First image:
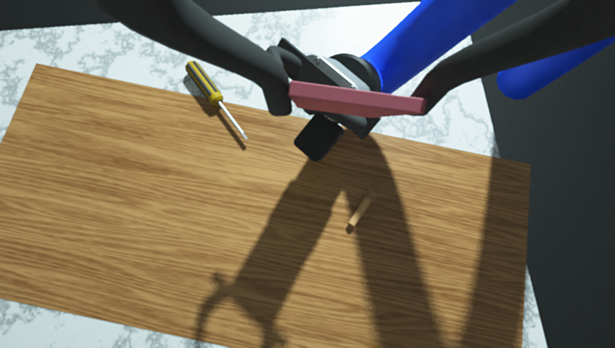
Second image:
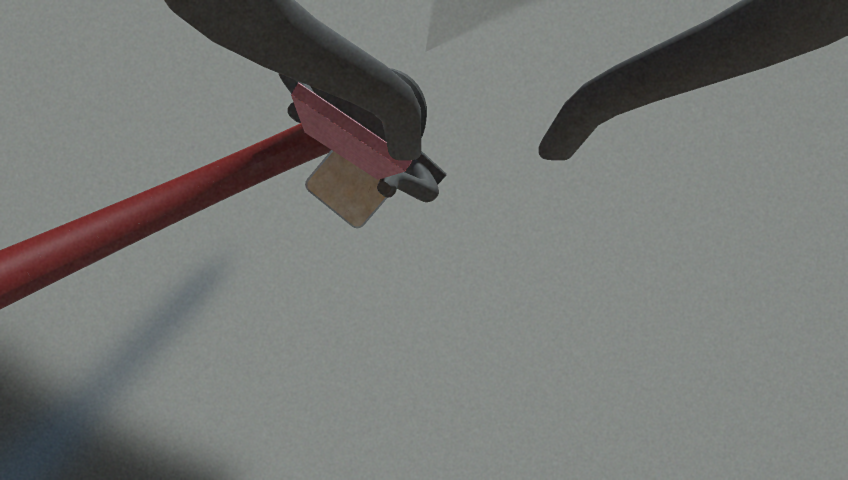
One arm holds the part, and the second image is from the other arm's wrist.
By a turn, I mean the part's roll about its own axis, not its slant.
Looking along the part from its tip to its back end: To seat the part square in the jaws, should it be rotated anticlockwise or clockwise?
clockwise
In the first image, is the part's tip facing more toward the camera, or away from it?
away
